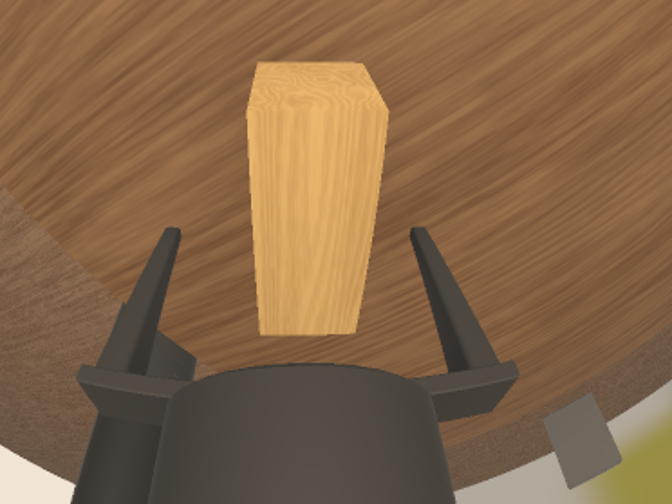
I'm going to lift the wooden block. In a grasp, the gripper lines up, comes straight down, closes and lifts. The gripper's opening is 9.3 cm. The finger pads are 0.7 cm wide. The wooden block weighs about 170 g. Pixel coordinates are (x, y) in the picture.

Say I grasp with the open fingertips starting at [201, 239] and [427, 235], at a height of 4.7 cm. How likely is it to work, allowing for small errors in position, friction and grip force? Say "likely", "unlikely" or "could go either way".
likely
